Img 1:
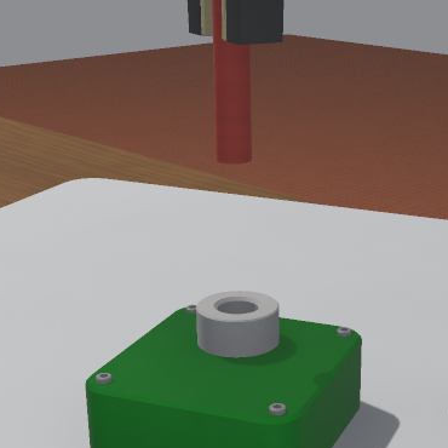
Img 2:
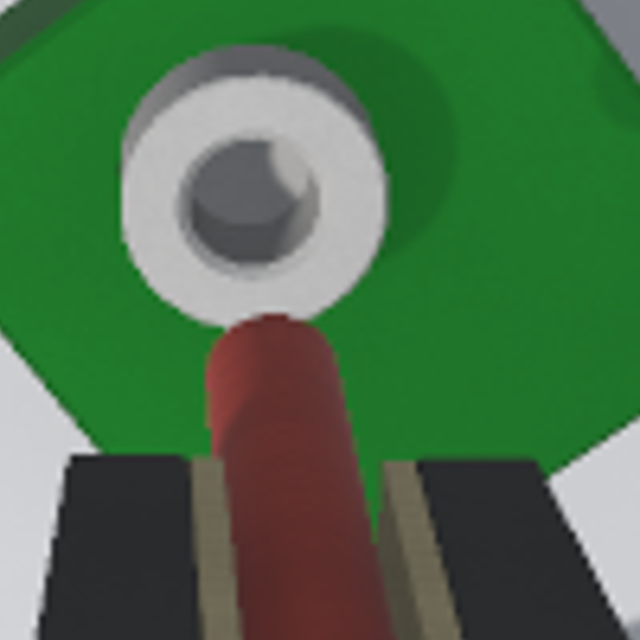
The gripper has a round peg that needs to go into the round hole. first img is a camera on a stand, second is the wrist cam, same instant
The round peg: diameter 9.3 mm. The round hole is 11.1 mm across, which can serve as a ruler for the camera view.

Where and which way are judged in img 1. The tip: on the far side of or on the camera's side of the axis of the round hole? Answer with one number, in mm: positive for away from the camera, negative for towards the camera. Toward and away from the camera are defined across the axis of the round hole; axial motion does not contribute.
1

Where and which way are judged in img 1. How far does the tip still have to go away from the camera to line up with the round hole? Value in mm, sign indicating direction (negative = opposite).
-1
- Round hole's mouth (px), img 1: [237, 305]
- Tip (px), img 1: [233, 159]
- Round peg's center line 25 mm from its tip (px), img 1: [232, 61]
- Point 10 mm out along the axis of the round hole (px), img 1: [237, 270]
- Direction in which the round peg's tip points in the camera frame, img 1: [-0.01, 0.94, 0.35]
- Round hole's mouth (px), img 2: [254, 206]
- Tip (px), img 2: [271, 376]
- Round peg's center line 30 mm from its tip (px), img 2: [298, 553]
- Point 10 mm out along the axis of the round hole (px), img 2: [260, 244]
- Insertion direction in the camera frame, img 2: [0.04, -0.36, 0.93]
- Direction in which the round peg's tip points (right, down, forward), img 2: [0.04, -0.36, 0.93]
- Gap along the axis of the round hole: 40 mm
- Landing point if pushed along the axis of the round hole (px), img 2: [245, 205]
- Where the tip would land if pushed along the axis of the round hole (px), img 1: [236, 304]

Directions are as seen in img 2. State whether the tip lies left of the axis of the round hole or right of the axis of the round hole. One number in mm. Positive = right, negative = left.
-1

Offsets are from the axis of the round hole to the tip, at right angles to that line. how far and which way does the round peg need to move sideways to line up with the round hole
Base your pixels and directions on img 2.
1 mm right
